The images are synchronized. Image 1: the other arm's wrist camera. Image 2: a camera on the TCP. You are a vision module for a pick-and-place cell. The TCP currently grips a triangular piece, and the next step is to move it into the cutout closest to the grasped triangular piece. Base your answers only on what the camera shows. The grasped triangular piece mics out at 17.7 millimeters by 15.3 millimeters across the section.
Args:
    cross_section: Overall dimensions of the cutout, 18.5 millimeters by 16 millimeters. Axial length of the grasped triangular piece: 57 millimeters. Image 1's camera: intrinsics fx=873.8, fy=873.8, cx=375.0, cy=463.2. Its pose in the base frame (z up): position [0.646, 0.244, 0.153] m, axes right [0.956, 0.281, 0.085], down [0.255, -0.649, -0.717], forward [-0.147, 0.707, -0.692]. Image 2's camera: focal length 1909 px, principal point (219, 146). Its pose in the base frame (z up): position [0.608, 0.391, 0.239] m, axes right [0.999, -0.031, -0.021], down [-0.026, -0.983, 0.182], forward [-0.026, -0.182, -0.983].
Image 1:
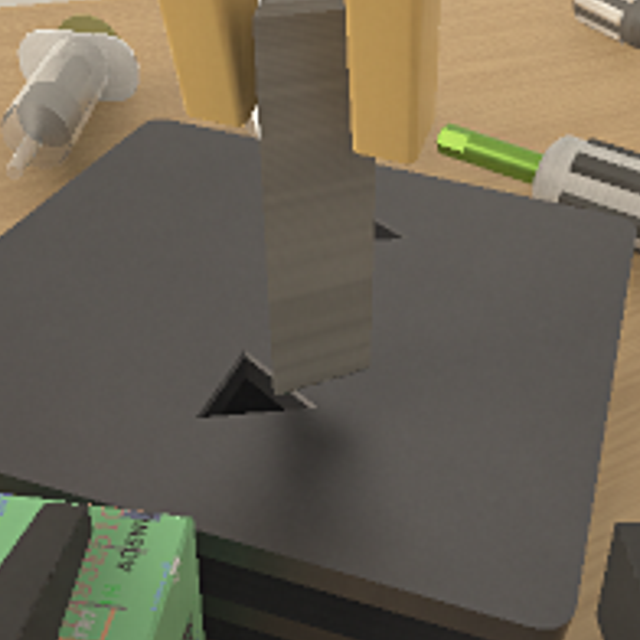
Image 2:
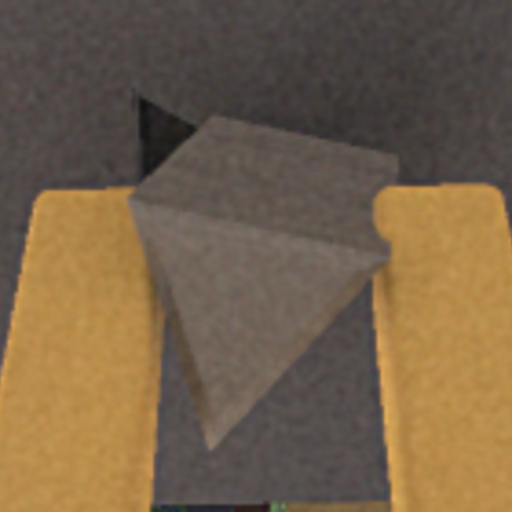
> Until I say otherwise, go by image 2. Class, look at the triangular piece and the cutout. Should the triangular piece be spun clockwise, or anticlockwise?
clockwise
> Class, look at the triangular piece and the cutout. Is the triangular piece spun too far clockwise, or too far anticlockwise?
anticlockwise
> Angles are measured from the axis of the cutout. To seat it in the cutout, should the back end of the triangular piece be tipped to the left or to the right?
right
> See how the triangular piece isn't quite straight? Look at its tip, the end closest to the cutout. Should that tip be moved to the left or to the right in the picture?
Left
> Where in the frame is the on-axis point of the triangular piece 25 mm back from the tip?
(275, 228)
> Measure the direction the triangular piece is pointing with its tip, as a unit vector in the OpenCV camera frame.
[0.10, -0.12, 0.99]
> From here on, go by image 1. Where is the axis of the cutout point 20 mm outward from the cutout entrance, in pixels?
(251, 291)
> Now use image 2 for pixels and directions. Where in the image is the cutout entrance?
(195, 188)
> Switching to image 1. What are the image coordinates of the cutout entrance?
(252, 390)
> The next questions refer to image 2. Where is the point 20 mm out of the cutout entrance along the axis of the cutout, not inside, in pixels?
(188, 235)
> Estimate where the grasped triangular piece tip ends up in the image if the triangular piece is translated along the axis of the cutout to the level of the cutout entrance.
(294, 173)
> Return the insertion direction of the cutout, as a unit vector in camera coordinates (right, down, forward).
[0.02, -0.18, 0.98]
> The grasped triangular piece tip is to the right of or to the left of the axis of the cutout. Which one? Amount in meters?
0.010 m right
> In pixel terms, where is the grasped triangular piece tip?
(295, 186)
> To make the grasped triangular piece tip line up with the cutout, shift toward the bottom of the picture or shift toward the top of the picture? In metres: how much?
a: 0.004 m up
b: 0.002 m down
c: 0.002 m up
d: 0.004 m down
b
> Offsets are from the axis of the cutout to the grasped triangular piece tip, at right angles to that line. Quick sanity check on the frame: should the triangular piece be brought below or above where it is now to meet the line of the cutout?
Below
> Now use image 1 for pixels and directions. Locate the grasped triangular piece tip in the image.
(309, 371)
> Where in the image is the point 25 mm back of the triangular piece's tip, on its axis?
(305, 230)
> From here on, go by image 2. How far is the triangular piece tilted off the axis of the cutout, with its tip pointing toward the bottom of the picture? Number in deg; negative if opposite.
+4
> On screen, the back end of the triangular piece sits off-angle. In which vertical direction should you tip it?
Down
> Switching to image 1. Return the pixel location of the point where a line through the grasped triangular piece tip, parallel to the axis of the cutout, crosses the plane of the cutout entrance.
(307, 399)
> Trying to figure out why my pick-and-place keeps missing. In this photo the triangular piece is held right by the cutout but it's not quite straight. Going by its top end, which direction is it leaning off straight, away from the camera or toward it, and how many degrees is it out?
Away from the camera, 5°
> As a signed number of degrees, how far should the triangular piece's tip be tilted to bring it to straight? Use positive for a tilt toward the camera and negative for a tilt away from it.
-5°
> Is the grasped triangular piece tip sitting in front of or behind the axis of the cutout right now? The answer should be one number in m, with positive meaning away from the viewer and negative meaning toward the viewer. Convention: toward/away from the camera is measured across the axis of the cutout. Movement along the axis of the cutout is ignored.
-0.002
